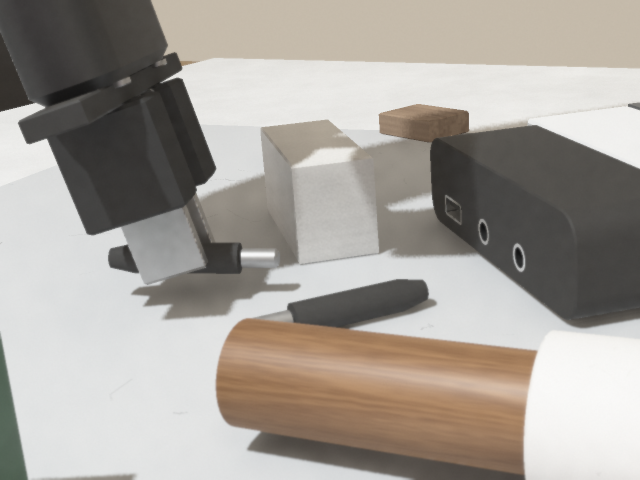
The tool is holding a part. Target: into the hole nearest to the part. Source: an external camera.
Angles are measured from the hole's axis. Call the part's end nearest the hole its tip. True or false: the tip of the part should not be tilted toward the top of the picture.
False

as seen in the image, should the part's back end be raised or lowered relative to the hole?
it should be lowered.

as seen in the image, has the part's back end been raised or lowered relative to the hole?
it's been raised.

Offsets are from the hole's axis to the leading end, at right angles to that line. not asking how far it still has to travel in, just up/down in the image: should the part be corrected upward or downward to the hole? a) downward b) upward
a

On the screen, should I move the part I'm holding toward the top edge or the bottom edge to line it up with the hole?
bottom

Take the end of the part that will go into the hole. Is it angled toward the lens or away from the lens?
Toward the lens

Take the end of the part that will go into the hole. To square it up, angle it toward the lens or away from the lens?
Away from the lens
